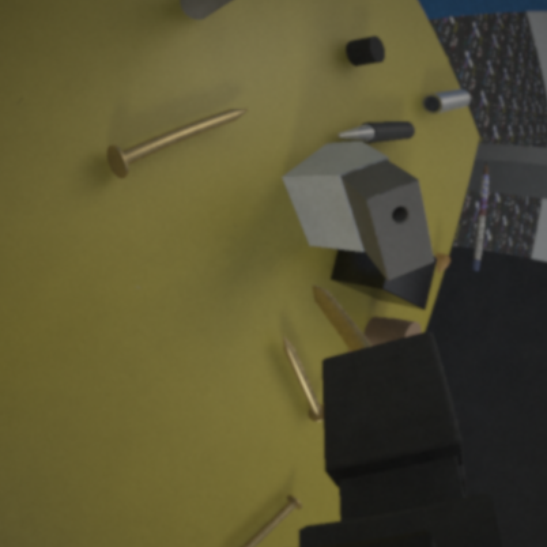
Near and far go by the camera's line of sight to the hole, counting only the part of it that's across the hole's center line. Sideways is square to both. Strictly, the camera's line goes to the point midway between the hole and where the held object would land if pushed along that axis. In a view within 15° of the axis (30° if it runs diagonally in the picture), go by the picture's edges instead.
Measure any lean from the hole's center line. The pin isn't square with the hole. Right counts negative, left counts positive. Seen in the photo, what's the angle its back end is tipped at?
-6.5°
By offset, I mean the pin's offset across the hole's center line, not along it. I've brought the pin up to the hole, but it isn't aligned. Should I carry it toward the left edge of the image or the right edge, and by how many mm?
The right edge, 40.4 mm
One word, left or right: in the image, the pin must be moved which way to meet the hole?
right
